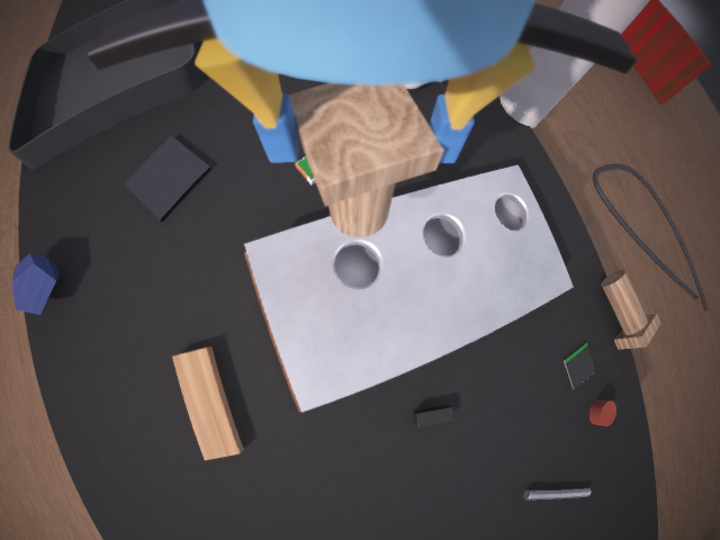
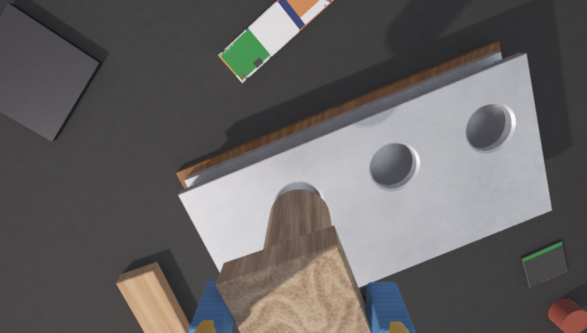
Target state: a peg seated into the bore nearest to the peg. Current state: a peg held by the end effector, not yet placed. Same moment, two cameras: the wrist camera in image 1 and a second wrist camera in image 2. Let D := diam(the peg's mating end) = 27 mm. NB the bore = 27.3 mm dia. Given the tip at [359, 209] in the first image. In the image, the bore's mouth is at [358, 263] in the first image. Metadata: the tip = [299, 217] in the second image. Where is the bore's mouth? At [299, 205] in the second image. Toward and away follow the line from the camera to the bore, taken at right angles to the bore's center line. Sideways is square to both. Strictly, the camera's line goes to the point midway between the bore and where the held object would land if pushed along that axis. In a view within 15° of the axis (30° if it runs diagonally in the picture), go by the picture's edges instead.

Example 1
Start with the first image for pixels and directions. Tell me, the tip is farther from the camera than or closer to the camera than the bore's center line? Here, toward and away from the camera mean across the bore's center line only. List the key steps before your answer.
The first image: tip at [359, 209], bore at [358, 263]
The second image: tip at [299, 217], bore at [299, 205]
Let g be the gap along the axis, d the offset away from the first image's camera, and s the offset to the right in the first image
s ≈ -10.6 mm
In the first image it looks 21.9 mm out along the axis: 0.27 g + 0.96 d + 0.1 s = 21.9
In the second image it looks 5.1 mm out along the axis: 0.42 g - 0.71 d + 0.56 s = 5.1
Solving: g = 45.2 mm, d = 11.2 mm
Final answer: farther

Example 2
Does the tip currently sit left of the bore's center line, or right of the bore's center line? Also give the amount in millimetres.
left, 10.6 mm

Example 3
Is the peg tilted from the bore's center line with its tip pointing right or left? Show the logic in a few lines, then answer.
Tip at [359, 209]
50 mm back along its center line: [360, 148]
If it were straight, that would be at [380, 151]
The difference has a component of 19.1 px left
At about 3.06 px/mm, that's 19.1 / 3.06 = 6.2 mm
Its tail end leans asin(6.2 / 50) = 7° that way, so its tip points right
Final answer: right
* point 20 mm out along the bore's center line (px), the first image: [363, 254]
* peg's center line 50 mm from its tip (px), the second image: [299, 284]
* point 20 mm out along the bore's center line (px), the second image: [304, 221]
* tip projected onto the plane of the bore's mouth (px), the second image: [289, 182]
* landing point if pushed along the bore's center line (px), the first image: [348, 239]

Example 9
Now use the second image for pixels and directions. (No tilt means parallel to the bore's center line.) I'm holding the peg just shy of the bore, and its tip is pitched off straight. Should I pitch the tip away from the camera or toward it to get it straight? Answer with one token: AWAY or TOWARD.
TOWARD

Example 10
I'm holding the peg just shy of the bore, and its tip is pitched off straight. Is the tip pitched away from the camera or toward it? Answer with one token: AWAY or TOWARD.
AWAY

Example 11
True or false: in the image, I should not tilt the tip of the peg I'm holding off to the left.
False

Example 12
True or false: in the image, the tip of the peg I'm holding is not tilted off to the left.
True
